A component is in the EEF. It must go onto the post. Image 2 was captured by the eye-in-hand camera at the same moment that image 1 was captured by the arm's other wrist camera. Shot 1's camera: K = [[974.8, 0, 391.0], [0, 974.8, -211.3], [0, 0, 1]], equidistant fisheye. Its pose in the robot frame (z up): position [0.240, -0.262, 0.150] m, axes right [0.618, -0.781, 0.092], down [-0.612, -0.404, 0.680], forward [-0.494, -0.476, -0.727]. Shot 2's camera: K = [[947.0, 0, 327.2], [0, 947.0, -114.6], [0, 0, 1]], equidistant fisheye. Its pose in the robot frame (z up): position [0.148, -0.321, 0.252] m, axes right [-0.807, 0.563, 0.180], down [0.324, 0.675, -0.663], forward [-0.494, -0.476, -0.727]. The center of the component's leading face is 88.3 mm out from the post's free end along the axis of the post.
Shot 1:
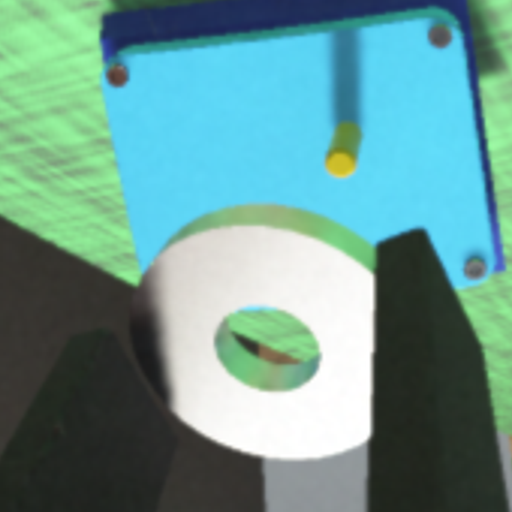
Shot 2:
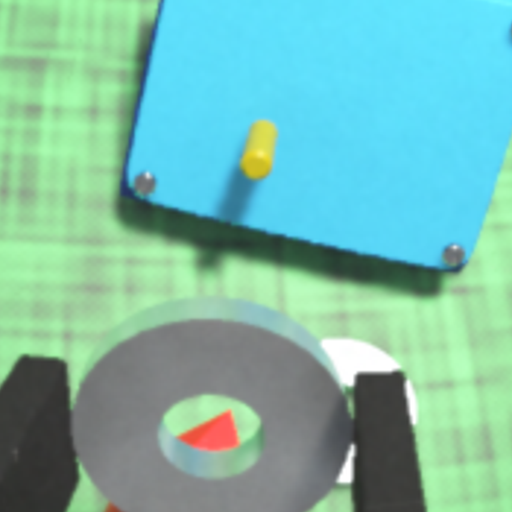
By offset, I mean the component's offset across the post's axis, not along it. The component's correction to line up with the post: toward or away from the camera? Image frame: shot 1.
Away

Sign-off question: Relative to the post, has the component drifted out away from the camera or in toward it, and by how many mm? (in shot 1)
In toward the camera, 4 mm

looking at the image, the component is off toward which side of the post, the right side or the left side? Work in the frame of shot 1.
the left side

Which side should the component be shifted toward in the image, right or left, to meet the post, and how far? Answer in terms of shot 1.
Right, 3 mm

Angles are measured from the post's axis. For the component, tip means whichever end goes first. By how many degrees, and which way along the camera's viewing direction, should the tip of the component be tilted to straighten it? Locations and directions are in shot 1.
6° away from the camera

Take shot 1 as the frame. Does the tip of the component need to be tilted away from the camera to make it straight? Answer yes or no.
yes
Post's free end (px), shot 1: [340, 164]
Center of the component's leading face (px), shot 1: [278, 323]
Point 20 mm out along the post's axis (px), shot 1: [332, 193]
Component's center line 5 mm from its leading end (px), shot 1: [270, 341]
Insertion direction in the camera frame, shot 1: [0.03, 0.07, 1.00]
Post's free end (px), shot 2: [256, 166]
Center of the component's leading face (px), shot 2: [212, 410]
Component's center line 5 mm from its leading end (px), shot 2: [212, 429]
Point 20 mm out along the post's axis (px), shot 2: [249, 201]
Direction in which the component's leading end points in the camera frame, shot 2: [-0.10, -0.02, 1.00]
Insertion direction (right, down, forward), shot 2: [0.00, -0.07, 1.00]
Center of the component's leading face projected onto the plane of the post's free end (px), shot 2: [255, 186]
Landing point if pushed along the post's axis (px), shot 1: [332, 145]
